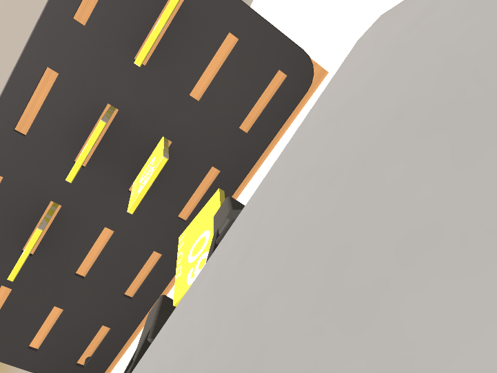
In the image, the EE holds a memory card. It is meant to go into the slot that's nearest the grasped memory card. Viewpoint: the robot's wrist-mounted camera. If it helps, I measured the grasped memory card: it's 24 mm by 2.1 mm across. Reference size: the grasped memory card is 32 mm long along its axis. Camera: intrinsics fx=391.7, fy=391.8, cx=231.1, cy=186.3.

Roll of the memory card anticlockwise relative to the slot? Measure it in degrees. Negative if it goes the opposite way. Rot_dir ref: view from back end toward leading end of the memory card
-1

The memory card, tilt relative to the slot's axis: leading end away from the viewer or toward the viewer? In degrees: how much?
Toward, 6°

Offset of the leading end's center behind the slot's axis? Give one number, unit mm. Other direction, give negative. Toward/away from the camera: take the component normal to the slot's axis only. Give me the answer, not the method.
-4

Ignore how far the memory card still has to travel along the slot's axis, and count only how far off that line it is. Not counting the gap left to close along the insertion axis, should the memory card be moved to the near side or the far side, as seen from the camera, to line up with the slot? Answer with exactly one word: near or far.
far

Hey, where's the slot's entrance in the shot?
(198, 194)

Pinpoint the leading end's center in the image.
(200, 214)

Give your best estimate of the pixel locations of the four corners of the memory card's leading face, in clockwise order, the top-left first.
(219, 187), (224, 190), (184, 239), (179, 236)

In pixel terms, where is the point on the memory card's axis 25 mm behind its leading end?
(200, 263)

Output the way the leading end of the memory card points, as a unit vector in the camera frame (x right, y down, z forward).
[-0.06, -0.49, 0.87]

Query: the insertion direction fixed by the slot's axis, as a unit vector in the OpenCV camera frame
[-0.15, -0.38, 0.91]

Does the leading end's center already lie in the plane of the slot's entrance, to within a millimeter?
No

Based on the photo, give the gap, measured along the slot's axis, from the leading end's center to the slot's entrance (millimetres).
26 mm

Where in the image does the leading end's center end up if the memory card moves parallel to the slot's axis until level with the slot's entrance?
(195, 185)
